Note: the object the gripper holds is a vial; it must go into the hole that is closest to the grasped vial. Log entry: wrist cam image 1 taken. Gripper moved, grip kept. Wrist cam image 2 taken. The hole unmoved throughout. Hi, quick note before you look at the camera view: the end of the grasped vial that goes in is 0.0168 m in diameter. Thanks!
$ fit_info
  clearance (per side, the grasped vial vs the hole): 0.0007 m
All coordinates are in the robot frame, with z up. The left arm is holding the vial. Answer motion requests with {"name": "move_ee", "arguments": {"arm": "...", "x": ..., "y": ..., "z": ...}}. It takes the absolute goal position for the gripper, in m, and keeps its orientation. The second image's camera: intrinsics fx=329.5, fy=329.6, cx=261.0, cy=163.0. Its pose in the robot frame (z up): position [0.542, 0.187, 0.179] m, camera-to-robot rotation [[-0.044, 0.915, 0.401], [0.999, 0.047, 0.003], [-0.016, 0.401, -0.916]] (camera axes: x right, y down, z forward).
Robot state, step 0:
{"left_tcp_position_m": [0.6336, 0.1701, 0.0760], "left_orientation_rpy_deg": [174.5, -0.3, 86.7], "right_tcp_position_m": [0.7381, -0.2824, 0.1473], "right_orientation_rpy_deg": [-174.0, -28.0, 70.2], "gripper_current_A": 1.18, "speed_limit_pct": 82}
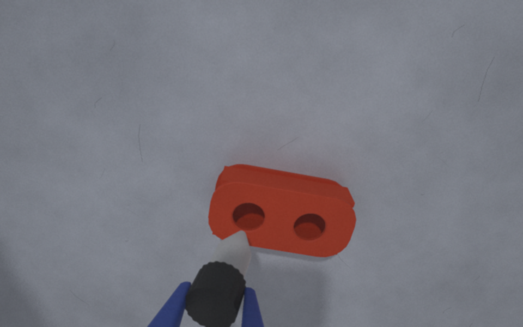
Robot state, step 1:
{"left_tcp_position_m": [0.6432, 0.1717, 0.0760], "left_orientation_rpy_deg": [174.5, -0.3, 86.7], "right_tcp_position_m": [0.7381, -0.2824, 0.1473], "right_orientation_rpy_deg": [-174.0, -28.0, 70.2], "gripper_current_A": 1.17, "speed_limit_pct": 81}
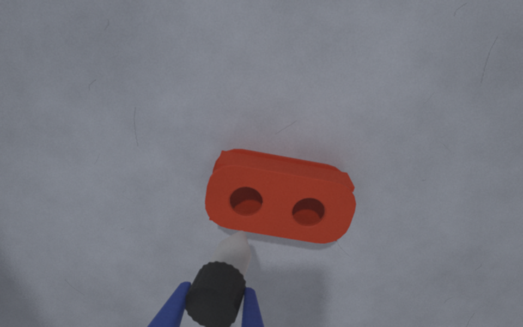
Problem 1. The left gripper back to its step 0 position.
{"name": "move_ee", "arguments": {"arm": "left", "x": 0.6336, "y": 0.1701, "z": 0.0760}}
